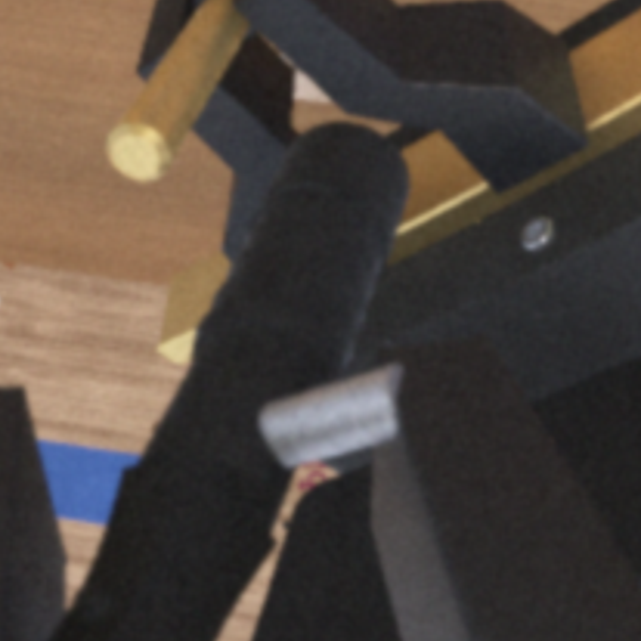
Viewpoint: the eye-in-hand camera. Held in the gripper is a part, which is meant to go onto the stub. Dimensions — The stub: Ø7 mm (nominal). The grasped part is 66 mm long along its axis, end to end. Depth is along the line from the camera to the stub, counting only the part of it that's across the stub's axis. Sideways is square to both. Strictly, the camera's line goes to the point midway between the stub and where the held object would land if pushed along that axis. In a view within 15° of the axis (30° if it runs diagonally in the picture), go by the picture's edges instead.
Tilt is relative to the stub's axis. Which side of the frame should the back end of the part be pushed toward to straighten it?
Right

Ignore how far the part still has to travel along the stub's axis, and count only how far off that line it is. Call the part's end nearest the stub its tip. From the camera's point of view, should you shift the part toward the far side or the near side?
The far side

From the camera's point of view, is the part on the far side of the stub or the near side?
The near side

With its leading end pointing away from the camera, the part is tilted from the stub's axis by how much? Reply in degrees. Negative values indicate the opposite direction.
1

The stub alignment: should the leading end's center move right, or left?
Left

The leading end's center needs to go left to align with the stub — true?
Yes

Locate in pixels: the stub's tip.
(135, 156)

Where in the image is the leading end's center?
(347, 176)

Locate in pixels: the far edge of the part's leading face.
(322, 222)

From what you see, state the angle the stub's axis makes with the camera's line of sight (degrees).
37°

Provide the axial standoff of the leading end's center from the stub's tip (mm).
0.5 mm

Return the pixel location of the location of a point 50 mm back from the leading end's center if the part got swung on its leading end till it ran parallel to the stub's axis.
(214, 597)

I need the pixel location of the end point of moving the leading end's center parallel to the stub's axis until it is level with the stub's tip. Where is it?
(348, 173)

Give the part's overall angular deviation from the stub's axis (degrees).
4°
